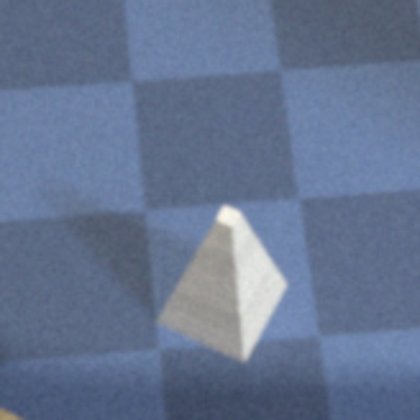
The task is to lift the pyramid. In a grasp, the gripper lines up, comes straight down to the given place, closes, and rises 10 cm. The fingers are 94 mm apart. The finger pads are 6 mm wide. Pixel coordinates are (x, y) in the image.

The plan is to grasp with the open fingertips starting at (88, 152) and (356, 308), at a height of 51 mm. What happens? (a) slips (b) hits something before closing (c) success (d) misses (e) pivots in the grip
c
